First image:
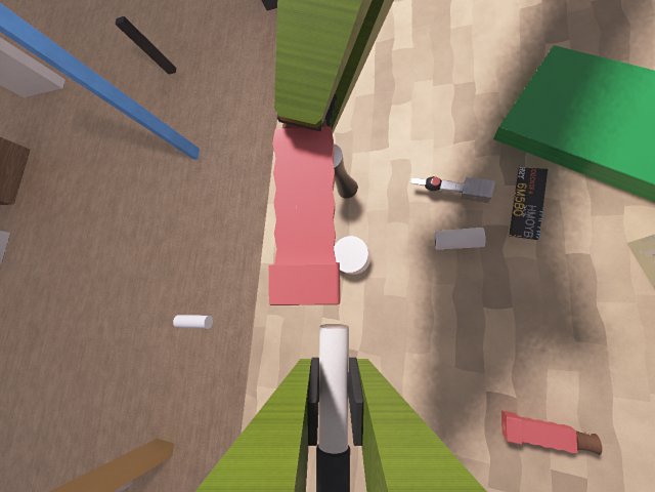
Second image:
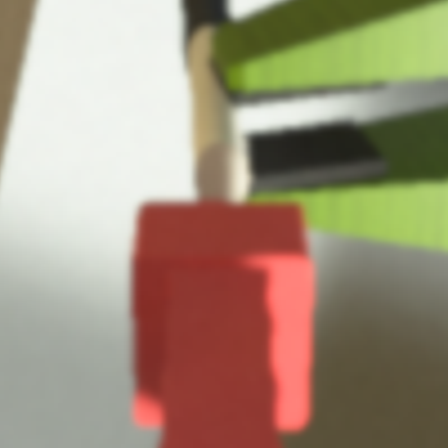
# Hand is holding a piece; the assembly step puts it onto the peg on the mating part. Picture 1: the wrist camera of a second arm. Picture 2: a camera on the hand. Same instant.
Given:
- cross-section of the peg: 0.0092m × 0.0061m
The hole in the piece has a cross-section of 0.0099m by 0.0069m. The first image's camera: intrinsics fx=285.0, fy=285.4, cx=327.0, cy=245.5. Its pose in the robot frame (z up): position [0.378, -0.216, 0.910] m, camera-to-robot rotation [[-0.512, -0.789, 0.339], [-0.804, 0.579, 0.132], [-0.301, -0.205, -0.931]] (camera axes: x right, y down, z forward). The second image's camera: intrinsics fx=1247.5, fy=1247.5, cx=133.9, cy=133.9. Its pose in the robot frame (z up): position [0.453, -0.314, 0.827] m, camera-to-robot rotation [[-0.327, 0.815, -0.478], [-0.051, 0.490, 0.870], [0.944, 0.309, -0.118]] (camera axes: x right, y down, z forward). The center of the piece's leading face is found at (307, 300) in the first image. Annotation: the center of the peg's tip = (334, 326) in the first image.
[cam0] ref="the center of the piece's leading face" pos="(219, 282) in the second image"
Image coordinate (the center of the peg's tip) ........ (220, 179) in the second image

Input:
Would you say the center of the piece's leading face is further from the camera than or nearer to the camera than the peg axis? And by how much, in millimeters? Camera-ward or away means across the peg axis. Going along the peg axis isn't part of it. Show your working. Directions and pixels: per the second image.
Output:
The second image: leading end at (219, 282), peg at (220, 179)
The first image: leading end at (307, 300), peg at (334, 326)
Let g be the gap along the axis, d the offset away from the second image's camera, and s the offset to the right in the second image
s ≈ -0.9 mm
In the second image it looks 11.2 mm out along the axis: 0.45 g + 0.89 d + 0.01 s = 11.2
In the first image it looks 7.8 mm out along the axis: 0.96 g - 0.01 d - 0.28 s = 7.8
Solving: g = 8.0 mm, d = 8.6 mm
=> 8.6 mm further
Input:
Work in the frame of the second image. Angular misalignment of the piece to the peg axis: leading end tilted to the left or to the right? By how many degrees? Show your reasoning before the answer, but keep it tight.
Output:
Leading end at (219, 282)
20 mm back along its center line: (219, 398)
If it were straight, that would be at (227, 393)
The difference has a component of 8.3 px to the left
At about 10.64 px/mm, that's 8.3 / 10.64 = 0.8 mm
Its back end leans asin(0.8 / 20) = 2° that way, so its leading end points to the right
=> 2° right
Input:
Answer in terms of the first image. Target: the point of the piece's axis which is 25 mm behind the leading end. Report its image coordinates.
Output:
(306, 221)
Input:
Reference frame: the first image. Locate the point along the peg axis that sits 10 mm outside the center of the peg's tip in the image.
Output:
(334, 294)
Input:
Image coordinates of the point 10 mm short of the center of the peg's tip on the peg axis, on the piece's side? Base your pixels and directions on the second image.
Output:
(223, 221)
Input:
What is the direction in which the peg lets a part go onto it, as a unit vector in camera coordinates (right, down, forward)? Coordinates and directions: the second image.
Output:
[0.03, -0.41, 0.91]
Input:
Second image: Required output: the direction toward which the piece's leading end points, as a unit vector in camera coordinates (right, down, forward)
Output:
[0.06, -0.44, 0.90]
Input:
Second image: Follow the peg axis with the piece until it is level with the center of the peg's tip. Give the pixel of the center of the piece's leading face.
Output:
(217, 246)
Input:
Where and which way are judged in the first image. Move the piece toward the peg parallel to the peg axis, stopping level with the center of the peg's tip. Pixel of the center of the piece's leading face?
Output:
(307, 325)
